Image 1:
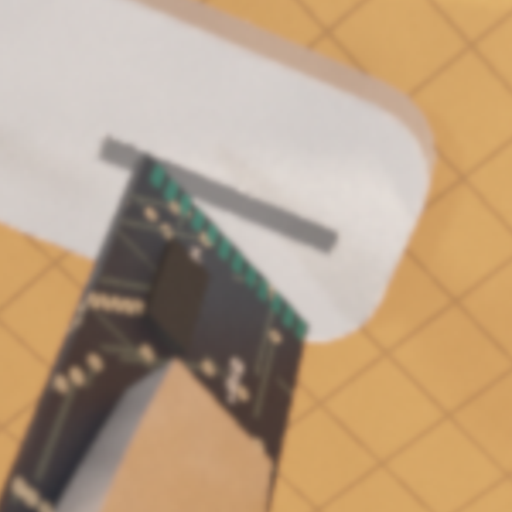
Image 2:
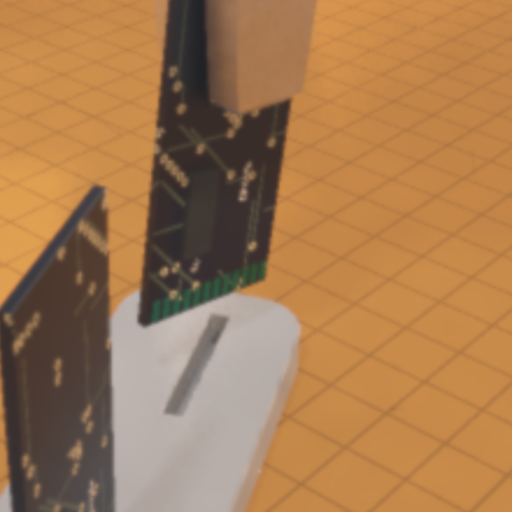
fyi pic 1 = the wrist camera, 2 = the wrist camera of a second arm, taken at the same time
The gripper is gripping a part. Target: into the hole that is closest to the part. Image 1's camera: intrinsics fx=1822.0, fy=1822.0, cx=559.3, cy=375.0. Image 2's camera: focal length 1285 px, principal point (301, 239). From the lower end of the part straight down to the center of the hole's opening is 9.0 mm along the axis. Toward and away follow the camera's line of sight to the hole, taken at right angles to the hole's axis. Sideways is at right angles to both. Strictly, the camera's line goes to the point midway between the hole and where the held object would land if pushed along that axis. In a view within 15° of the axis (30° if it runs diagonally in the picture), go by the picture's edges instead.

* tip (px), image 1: (225, 243)
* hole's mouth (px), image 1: (219, 196)
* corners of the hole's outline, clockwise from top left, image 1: (105, 135), (339, 233), (329, 256), (96, 159)
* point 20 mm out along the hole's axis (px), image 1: (175, 281)
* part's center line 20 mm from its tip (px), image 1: (192, 354)
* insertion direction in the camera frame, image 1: [0.05, -0.49, 0.87]
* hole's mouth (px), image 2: (197, 361)
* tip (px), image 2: (203, 301)
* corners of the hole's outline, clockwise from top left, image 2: (211, 312), (229, 315), (181, 415), (162, 411)
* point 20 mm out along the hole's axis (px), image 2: (199, 248)
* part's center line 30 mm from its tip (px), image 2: (226, 116)
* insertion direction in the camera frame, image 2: [-0.05, 0.86, 0.51]
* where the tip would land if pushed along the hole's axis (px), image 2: (202, 350)
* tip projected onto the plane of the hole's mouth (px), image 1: (243, 207)

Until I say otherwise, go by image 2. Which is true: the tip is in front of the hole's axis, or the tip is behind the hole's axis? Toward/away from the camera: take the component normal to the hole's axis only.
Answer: behind

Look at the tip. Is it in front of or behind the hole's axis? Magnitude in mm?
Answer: behind, 3 mm

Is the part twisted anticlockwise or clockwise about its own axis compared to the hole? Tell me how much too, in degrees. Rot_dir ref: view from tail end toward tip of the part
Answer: clockwise, 31°

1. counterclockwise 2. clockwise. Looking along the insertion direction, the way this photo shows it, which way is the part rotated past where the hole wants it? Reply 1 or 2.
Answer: 2

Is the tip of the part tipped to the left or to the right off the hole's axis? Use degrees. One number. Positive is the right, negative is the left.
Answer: -5

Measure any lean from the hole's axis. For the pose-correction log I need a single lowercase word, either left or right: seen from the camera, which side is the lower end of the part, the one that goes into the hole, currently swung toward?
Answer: left

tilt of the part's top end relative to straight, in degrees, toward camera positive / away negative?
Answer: -3°

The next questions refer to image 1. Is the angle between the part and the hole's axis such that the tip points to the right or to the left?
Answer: left
